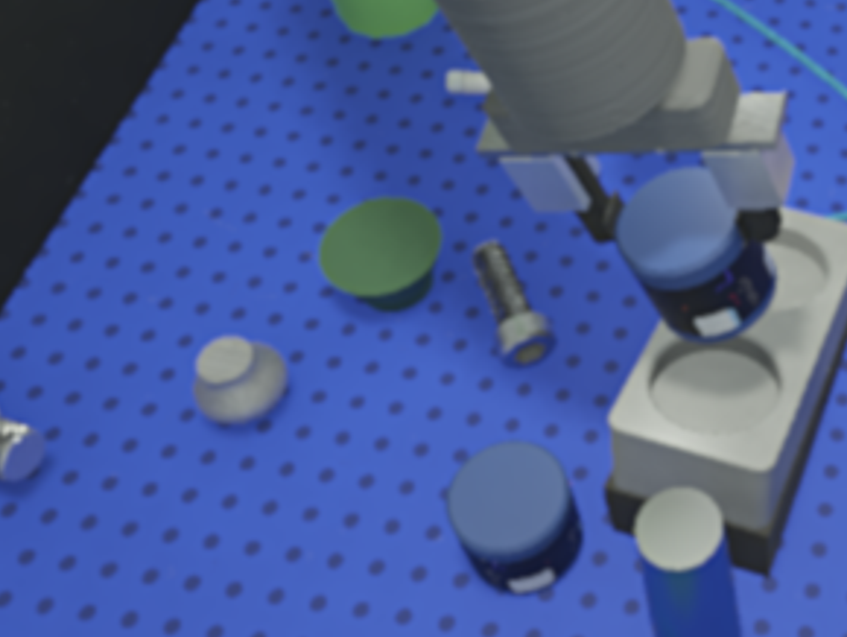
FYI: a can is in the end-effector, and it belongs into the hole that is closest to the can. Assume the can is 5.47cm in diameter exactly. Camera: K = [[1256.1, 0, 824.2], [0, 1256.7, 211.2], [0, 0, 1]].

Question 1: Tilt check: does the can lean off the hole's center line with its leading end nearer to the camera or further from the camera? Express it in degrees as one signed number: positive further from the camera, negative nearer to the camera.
+9

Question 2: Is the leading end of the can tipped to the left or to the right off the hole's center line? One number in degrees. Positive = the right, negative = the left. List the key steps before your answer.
Leading end at (718, 291)
50 mm back along its center line: (681, 224)
If it were straight, that would be at (721, 207)
The difference has a component of 39.4 px to the left
At about 2.46 px/mm, that's 39.4 / 2.46 = 16.0 mm
Its back end leans asin(16.0 / 50) = 19° that way, so its leading end points to the right
Answer: +19

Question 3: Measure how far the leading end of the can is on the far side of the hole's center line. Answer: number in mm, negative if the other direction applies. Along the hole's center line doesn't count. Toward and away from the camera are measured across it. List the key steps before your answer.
Leading end at (718, 291), hole at (715, 378)
Gap along the axis ≈ 42.2 mm
Pushed straight in, it lands at (717, 354)
Its miss has a component of 23.9 px further from the camera
Scale that way ≈ 1.69 px/mm
Offset = 23.9 / 1.69 = 14.1 mm
Answer: +14.1

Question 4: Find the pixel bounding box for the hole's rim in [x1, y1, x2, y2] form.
[649, 329, 781, 431]

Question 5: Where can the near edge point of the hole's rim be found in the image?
(714, 431)
